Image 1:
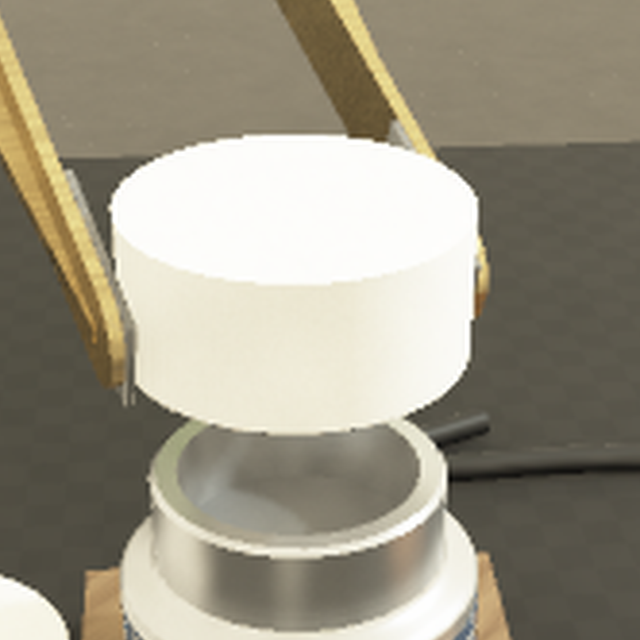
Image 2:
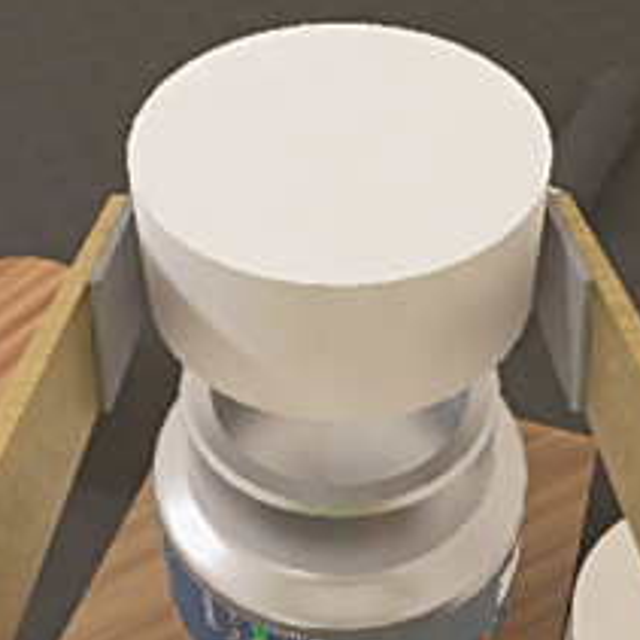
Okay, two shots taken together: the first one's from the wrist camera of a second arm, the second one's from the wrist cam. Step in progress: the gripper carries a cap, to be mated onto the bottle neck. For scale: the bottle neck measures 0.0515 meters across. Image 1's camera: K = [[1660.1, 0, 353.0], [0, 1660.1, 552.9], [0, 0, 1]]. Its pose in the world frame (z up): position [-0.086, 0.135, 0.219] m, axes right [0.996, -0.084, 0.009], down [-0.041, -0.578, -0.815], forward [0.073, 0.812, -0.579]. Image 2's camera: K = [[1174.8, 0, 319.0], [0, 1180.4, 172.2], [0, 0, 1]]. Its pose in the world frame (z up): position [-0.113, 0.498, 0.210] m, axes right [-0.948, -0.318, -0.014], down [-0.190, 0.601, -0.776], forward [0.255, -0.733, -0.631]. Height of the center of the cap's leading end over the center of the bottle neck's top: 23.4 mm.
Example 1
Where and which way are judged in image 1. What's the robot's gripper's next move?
It's lined up and straight, so slide it straight on.

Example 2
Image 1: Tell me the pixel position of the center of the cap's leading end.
[296, 345]

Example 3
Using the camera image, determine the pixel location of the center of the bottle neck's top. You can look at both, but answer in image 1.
[298, 466]

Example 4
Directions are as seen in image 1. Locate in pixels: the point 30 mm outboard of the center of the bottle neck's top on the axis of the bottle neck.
[296, 309]

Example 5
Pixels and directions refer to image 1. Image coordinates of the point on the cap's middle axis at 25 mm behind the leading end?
[294, 202]

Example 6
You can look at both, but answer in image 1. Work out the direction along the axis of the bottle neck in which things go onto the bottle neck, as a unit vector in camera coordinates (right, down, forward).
[-0.01, 0.81, 0.58]

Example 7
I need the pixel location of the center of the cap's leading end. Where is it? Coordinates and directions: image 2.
[340, 270]

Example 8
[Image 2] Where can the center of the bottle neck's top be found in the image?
[339, 375]

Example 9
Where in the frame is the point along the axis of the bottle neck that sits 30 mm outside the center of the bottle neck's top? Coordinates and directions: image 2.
[338, 237]

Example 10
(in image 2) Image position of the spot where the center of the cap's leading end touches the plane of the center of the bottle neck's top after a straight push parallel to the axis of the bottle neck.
[340, 376]

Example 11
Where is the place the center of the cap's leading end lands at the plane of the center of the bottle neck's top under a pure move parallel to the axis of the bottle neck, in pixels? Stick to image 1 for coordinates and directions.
[297, 466]
